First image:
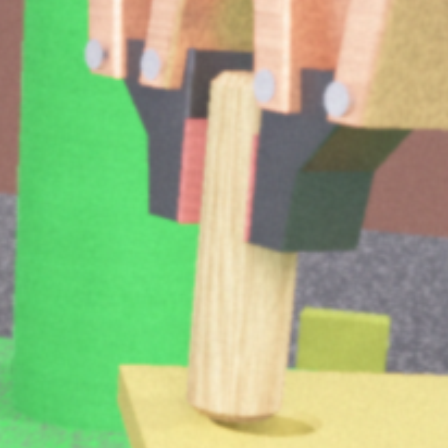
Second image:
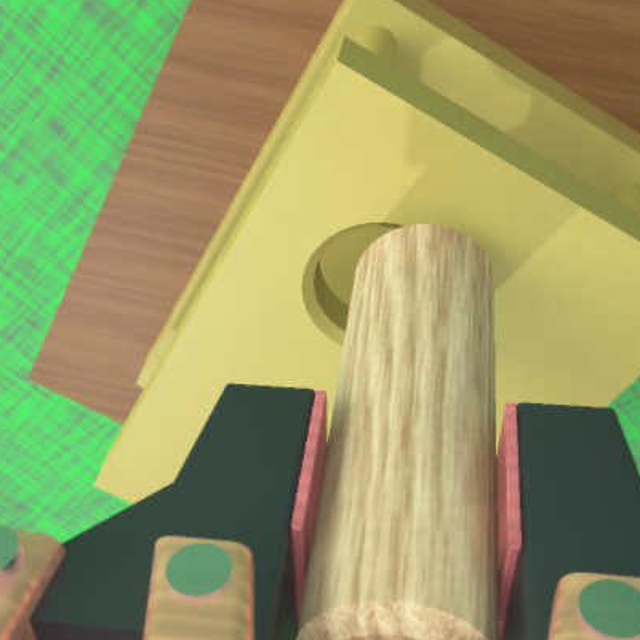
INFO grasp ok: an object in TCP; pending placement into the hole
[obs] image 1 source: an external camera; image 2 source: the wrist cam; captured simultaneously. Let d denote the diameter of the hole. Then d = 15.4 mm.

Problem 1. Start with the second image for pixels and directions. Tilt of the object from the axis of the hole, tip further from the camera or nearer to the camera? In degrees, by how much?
1° nearer

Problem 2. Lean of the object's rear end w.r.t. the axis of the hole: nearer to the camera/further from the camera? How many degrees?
1° further

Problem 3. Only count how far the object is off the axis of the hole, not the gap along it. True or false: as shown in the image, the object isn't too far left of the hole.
True

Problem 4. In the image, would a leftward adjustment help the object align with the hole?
Yes

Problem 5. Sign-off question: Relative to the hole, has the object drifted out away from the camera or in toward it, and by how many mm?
In toward the camera, 2.9 mm

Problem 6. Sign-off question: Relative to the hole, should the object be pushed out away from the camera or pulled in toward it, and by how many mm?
Out away from the camera, 2.9 mm

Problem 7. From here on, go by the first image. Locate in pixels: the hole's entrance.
(265, 420)

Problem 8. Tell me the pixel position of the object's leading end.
(233, 412)

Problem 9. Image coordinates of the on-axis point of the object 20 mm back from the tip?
(244, 285)

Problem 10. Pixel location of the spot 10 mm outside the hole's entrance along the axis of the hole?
(270, 357)

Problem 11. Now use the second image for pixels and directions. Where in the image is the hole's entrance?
(379, 292)

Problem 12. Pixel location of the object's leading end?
(423, 275)

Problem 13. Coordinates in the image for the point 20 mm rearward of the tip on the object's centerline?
(414, 396)

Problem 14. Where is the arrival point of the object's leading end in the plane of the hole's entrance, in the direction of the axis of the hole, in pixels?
(424, 274)

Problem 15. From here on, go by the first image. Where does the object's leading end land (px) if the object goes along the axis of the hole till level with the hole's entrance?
(233, 414)
